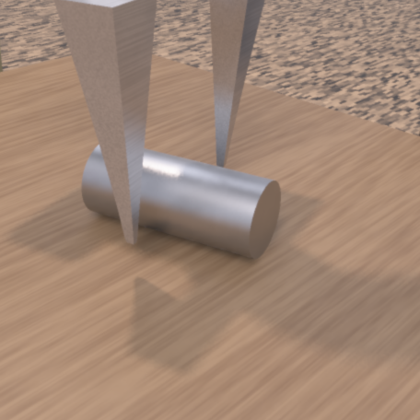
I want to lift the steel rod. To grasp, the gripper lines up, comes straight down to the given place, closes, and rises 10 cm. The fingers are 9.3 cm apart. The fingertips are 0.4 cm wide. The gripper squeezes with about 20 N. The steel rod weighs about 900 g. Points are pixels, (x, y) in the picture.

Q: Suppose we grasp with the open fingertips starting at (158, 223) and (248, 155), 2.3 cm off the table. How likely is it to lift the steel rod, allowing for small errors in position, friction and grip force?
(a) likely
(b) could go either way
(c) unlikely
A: b
